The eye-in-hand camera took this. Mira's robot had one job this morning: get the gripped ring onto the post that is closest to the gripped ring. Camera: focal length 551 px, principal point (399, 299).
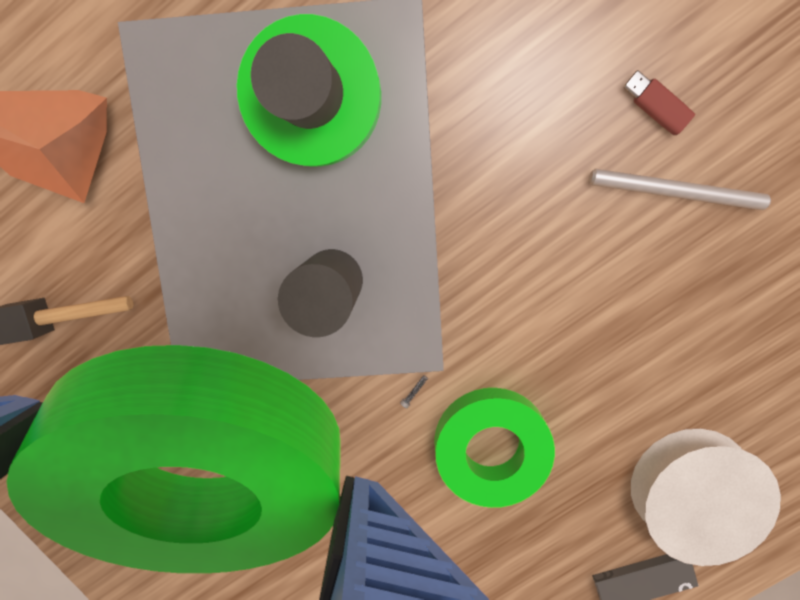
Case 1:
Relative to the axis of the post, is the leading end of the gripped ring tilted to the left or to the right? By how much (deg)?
5 deg left

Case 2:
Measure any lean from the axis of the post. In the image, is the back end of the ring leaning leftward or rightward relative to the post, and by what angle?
Rightward, 5°

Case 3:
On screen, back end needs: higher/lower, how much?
Higher, 30°

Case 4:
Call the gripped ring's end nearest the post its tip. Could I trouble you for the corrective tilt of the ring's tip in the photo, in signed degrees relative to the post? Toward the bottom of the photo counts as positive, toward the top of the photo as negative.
+30°

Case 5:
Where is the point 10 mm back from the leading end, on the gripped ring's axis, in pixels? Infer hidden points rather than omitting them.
(187, 490)

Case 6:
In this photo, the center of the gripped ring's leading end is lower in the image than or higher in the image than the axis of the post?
lower

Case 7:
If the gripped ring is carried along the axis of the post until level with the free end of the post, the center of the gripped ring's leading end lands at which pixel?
(295, 322)

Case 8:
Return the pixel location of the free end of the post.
(315, 301)

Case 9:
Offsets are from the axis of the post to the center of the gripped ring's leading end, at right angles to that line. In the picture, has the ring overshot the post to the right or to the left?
It has overshot to the left.

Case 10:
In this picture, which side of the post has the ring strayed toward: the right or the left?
It has strayed toward the left.

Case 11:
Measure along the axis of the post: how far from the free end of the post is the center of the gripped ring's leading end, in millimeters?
89 mm

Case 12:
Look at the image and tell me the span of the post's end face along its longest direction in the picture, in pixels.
75

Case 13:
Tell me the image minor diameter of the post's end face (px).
72

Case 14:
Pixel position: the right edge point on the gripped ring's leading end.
(339, 432)

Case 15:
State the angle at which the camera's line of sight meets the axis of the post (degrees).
16

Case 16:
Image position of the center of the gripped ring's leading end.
(199, 440)

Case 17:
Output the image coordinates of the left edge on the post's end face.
(277, 301)

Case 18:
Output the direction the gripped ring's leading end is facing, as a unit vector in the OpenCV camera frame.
[-0.07, -0.67, 0.74]

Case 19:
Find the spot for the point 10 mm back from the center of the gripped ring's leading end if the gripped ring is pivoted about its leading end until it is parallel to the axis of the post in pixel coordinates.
(177, 468)
